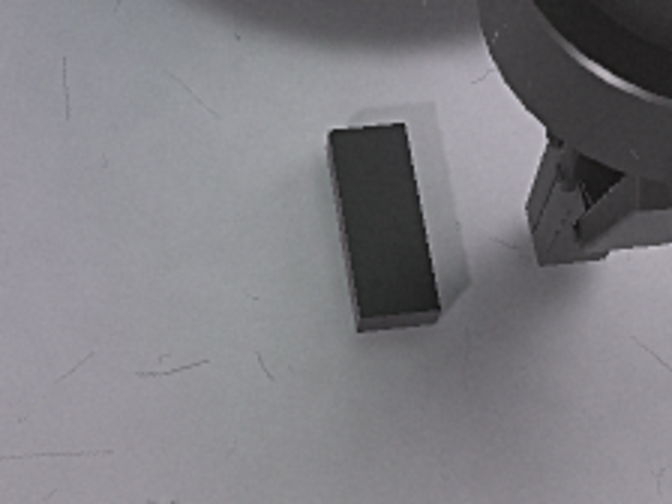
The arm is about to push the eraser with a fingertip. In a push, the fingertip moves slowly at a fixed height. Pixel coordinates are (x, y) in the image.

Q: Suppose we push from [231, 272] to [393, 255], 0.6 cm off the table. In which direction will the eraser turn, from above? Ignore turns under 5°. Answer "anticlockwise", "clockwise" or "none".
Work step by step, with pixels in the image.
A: In the image, it goes mostly right.
The center of mass is at [381, 225].
The push's line passes below the center of mass.
Pushing right, below the center of mass, turns it counterclockwise.
Answer: anticlockwise
